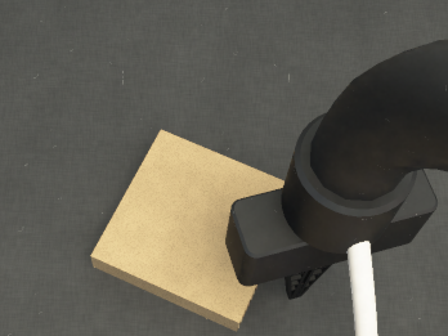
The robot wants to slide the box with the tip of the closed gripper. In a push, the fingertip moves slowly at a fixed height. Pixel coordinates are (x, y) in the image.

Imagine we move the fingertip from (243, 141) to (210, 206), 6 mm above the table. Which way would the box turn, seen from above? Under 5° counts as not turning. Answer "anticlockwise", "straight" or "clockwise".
straight
